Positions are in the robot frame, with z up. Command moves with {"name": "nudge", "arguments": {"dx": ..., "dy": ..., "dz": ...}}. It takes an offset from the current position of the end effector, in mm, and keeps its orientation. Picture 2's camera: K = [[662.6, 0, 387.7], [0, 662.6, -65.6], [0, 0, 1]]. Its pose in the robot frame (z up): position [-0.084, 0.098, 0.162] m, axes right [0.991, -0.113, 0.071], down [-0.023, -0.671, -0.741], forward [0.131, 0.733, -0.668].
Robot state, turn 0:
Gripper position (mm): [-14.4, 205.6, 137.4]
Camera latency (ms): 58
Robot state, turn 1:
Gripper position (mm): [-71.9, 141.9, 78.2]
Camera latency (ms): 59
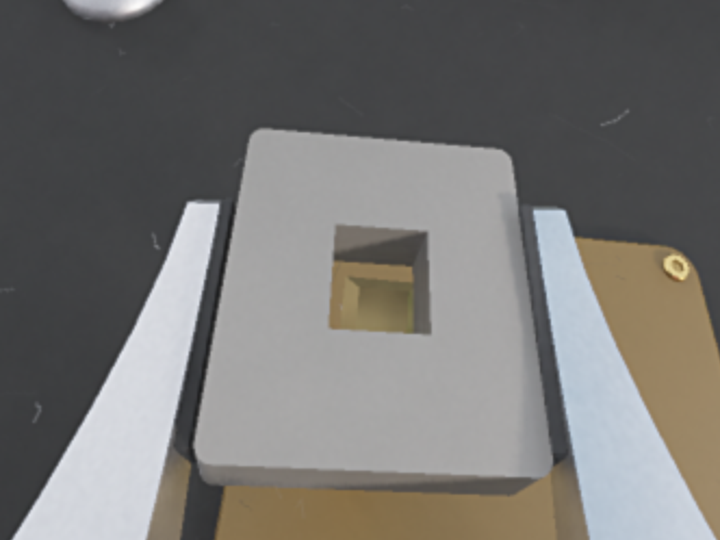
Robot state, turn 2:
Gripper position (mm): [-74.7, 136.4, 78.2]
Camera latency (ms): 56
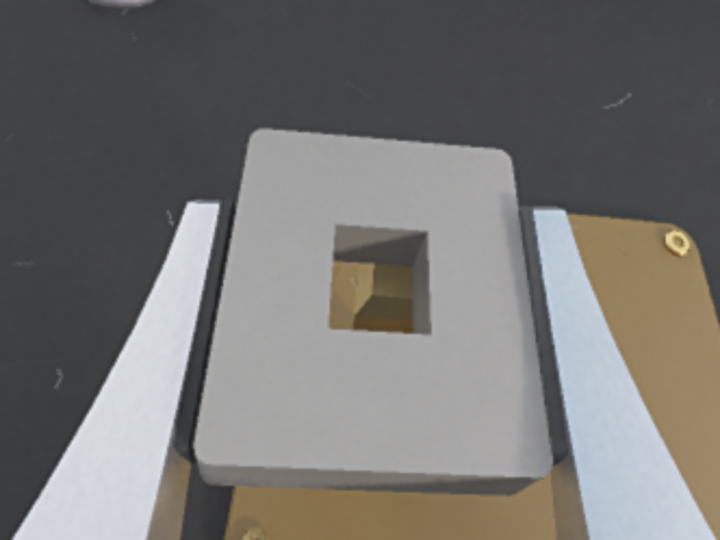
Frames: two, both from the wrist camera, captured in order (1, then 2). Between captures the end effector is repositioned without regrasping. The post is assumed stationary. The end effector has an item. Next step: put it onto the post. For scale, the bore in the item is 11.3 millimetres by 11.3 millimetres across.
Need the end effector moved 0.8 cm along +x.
{"name": "nudge", "arguments": {"dx": 8.0, "dy": 0.0, "dz": 0.0}}
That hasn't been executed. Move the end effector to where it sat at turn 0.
{"name": "nudge", "arguments": {"dx": 60.3, "dy": 69.2, "dz": 59.2}}
